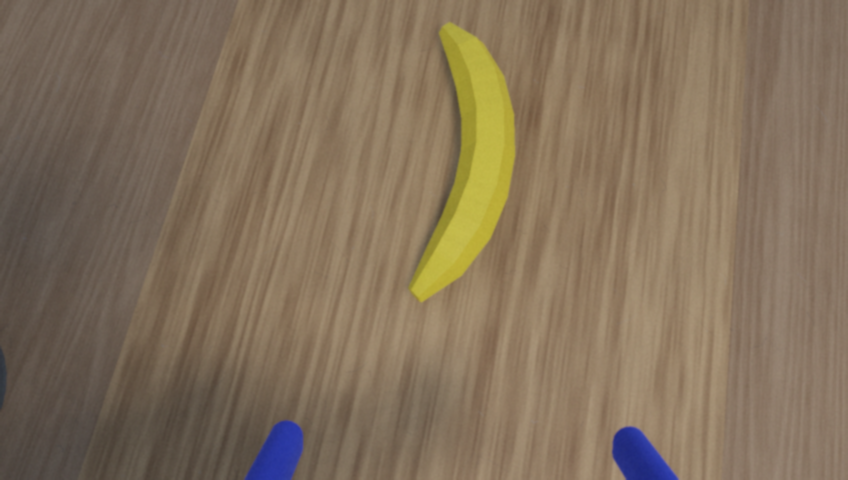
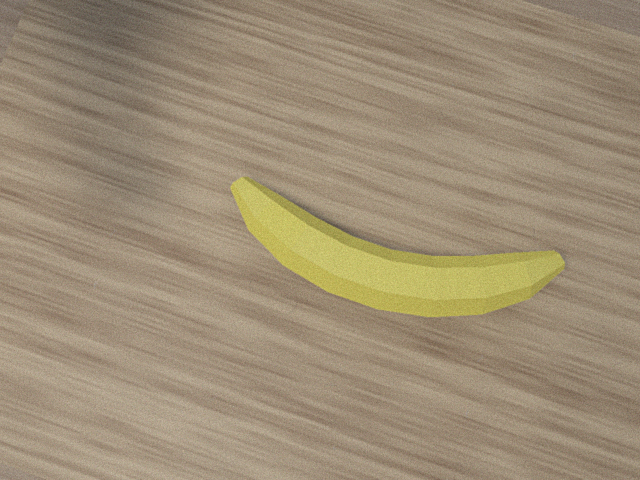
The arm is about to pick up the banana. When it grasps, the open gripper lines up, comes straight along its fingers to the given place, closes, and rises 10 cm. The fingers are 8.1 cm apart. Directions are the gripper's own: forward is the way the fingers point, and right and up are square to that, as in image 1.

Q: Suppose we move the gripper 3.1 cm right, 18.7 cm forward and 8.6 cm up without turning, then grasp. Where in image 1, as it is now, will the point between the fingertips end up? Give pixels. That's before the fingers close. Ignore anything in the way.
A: (500, 133)

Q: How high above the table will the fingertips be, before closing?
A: 0.8 cm

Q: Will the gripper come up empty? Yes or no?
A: No
